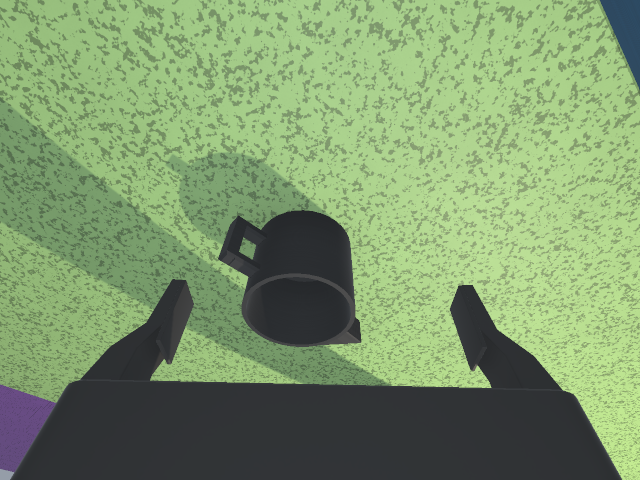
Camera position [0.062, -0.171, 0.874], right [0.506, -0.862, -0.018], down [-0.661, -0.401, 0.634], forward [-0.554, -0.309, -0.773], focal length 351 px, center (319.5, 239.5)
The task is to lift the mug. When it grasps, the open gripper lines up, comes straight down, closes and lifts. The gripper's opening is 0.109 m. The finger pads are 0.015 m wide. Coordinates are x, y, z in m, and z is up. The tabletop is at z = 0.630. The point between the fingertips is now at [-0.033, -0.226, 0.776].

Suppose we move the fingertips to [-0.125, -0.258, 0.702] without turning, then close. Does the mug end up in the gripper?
Yes

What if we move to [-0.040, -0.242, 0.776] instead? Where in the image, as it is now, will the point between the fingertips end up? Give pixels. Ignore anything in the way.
[343, 317]

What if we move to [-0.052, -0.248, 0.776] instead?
[341, 334]
